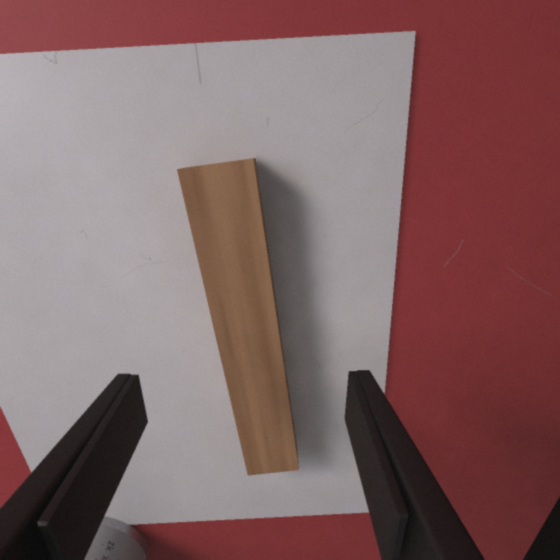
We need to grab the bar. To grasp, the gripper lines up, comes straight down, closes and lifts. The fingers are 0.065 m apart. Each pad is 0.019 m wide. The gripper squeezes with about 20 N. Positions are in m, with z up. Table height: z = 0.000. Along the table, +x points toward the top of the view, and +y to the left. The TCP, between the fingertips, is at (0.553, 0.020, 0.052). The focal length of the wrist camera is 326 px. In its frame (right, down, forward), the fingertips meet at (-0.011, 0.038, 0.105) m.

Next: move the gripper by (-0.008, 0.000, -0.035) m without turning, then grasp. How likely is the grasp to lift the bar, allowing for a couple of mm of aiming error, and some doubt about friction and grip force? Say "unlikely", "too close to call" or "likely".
unlikely

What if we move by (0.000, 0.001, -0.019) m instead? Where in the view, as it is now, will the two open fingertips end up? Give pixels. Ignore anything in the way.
(159, 362) and (332, 360)
